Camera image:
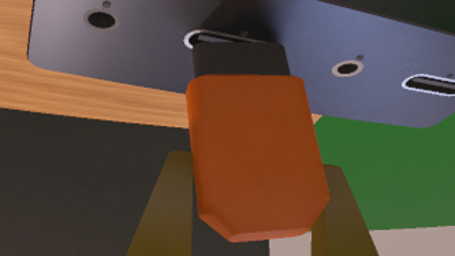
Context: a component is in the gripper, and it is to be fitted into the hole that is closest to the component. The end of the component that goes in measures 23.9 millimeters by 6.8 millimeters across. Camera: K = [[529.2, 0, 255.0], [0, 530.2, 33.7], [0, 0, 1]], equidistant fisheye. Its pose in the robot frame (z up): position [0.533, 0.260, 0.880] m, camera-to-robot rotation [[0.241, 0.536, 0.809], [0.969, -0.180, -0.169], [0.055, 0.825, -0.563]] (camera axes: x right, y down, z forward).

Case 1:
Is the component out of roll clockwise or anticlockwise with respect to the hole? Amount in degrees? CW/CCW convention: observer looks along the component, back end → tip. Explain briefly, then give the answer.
Across its tip, its midline runs from (192, 48) to (283, 50)
Matched to the hole, that would run from (193, 44) to (280, 54)
So it's rolled about 9° anticlockwise
Answer: 9 deg anticlockwise
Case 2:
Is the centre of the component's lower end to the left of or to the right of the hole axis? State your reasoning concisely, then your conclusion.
Tip at (238, 49), hole at (234, 46)
Gap along the axis ≈ 2.5 mm
Pushed straight in, it lands at (238, 41)
Its miss has a component of 4.3 px to the right
Scale that way ≈ 3.96 px/mm
Offset = 4.3 / 3.96 = 1.1 mm
Answer: right
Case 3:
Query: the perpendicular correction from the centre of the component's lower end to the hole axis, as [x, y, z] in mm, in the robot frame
[2.1, -1.6, 0.0]
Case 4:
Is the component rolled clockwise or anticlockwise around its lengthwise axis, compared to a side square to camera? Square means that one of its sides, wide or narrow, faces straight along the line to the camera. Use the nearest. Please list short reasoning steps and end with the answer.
Across its tip, its midline runs from (192, 48) to (283, 50)
Square to the camera, that would run from (192, 57) to (285, 42)
So it's rolled about 18° clockwise
Answer: clockwise
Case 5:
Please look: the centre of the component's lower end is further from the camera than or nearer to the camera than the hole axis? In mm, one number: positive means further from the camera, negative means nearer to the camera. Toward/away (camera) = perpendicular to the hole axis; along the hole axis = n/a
-2.4
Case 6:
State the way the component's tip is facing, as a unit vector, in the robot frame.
[0.00, -0.10, -1.00]
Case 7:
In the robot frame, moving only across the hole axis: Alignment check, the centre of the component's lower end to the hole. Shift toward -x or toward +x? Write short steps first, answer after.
Move to the right ≈ -1.1 mm, along [0.25, 0.97, 0.00]
Move further from the camera ≈ 2.4 mm, along [0.97, -0.25, 0.00]
x: -1.1 × 0.25 + 2.4 × 0.97 = 2.1 mm
Answer: +x
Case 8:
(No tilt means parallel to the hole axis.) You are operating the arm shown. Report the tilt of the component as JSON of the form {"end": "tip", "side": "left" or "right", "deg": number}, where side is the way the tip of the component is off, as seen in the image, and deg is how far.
{"end": "tip", "side": "left", "deg": 6}
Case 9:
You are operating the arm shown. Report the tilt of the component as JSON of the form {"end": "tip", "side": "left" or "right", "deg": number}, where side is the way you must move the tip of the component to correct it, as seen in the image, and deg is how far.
{"end": "tip", "side": "right", "deg": 6}
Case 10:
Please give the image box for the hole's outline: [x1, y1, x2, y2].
[188, 32, 278, 59]
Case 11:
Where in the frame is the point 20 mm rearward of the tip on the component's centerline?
(250, 121)
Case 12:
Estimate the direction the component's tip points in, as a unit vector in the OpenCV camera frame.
[-0.15, -0.80, 0.58]
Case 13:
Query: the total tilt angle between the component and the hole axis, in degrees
6
